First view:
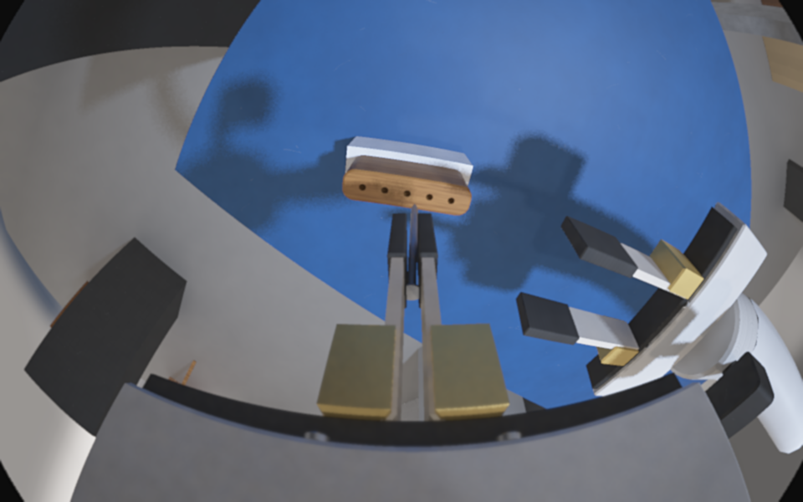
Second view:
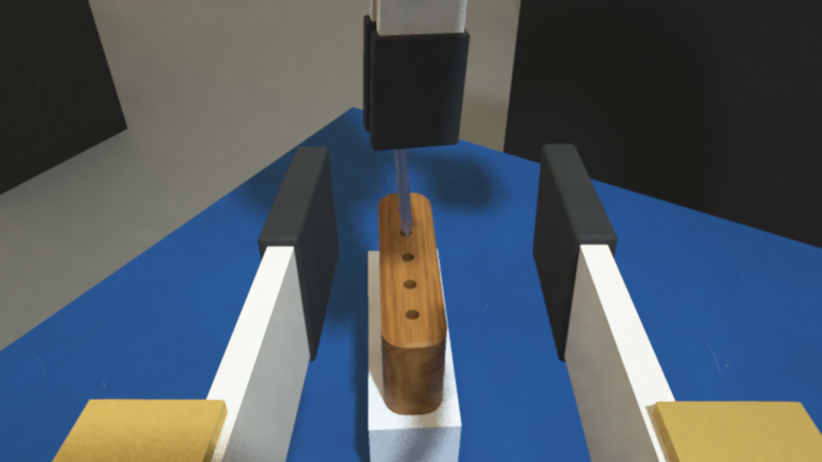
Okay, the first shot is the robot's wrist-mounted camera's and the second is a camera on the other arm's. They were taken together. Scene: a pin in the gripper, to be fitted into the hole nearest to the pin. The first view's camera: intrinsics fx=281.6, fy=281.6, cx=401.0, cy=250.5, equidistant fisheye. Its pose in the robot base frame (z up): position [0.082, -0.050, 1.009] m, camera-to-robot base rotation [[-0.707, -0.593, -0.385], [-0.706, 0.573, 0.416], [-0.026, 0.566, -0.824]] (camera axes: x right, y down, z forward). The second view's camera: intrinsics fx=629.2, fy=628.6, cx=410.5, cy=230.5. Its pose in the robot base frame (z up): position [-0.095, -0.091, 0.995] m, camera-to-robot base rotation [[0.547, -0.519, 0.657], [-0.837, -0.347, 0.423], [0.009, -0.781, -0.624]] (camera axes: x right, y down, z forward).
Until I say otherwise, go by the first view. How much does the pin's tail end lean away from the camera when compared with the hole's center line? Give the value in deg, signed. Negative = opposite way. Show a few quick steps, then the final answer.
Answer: Tip at [414, 203]
50 mm back along its center line: [412, 263]
If it were straight, that would be at [416, 257]
The difference has a component of 6.1 px further from the camera
At about 2.03 px/mm, that's 6.1 / 2.03 = 3.0 mm
Its tail end leans asin(3.0 / 50) = 3° that way, so its tip points nearer to the camera
Final answer: +3
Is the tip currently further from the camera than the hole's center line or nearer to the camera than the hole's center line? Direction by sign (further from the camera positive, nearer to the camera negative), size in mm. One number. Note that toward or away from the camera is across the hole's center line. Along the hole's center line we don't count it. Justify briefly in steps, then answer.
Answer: The first view: tip at [414, 203], hole at [407, 193]
The second view: tip at [407, 238], hole at [407, 257]
Let g be the gap along the axis, d the offset away from the first view's camera, and s the offset to the right in the first view
s ≈ 4.1 mm
In the first view it looks 5.5 mm out along the axis: 0.39 g + 0.92 d - 0.03 s = 5.5
In the second view it looks 6.0 mm out along the axis: 0.75 g - 0.15 d - 0.64 s = 6.0
Solving: g = 11.7 mm, d = 1.1 mm
Final answer: +1.1
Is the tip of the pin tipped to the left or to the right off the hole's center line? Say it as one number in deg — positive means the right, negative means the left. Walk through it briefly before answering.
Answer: Tip at [414, 203]
50 mm back along its center line: [412, 263]
If it were straight, that would be at [416, 257]
The difference has a component of 4.0 px to the left
At about 2.52 px/mm, that's 4.0 / 2.52 = 1.6 mm
Its tail end leans asin(1.6 / 50) = 2° that way, so its tip points to the right
Final answer: +2
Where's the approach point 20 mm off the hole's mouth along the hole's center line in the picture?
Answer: [406, 208]
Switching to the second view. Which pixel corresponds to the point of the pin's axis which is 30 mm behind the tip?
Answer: [401, 156]
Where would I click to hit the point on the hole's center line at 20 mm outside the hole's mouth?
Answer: [408, 209]
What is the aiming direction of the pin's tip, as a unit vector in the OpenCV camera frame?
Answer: [0.06, 0.79, 0.61]
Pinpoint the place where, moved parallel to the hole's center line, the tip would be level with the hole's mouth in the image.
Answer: [407, 265]
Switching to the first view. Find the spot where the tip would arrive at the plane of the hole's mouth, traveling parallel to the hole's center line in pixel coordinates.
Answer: [414, 195]
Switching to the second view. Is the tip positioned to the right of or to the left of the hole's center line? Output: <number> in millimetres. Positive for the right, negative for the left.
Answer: -0.2
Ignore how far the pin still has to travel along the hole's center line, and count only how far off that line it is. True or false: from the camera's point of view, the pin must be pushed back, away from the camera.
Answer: True
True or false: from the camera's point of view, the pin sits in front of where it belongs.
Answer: True
